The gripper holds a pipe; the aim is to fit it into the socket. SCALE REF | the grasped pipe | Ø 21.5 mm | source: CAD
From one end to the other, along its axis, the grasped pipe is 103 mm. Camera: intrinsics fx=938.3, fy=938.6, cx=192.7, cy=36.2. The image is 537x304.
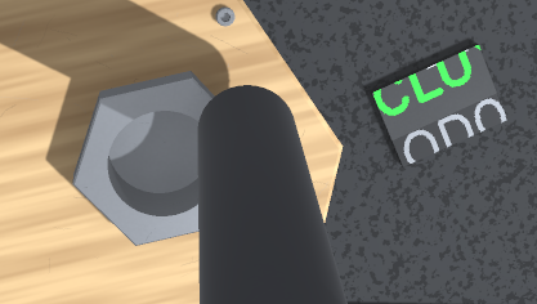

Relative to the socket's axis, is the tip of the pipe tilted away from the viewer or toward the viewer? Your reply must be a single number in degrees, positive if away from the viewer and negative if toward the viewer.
-1
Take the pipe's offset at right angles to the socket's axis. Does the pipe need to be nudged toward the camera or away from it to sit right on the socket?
Away from it
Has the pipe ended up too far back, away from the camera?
No
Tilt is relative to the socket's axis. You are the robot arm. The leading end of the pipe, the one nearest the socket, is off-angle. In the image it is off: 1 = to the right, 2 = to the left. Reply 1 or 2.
1
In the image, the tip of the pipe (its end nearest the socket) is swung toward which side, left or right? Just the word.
right
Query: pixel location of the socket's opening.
(163, 164)
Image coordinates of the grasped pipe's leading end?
(246, 131)
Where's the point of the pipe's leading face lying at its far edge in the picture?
(258, 175)
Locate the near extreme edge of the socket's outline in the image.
(149, 113)
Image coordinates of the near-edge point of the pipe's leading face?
(234, 86)
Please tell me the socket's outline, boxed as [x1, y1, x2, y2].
[107, 111, 219, 216]
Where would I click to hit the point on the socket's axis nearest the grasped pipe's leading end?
(165, 173)
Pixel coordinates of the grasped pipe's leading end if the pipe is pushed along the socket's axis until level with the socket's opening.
(243, 123)
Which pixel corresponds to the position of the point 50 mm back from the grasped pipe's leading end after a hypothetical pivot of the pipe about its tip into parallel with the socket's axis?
(288, 232)
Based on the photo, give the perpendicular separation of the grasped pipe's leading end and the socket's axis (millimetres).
20.0 mm
